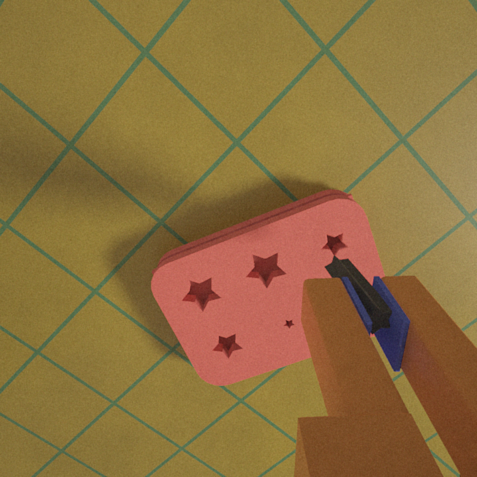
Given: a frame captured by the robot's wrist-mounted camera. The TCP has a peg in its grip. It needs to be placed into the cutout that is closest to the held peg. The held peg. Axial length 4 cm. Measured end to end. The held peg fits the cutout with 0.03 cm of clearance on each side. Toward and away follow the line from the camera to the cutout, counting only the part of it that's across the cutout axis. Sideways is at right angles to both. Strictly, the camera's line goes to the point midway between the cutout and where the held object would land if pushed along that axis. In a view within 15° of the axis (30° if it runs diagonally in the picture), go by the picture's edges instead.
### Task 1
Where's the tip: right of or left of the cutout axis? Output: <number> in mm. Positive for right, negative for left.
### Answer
-3
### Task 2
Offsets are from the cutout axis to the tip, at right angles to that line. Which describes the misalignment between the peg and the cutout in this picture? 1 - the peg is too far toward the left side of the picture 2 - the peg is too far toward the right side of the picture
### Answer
1
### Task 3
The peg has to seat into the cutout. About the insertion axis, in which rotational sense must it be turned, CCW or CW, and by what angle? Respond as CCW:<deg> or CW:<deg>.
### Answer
CCW:21
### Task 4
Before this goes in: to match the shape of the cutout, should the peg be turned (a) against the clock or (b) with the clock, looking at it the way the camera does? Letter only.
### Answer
a
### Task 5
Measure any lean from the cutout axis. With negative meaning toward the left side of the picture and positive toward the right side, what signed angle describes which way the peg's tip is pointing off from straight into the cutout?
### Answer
-4°
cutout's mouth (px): (334, 244)
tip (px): (336, 265)
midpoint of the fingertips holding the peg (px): (357, 299)
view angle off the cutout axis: 26°
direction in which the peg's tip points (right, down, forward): [-0.08, -0.34, 0.94]
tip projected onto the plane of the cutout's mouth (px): (326, 245)
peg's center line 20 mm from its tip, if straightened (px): (351, 291)
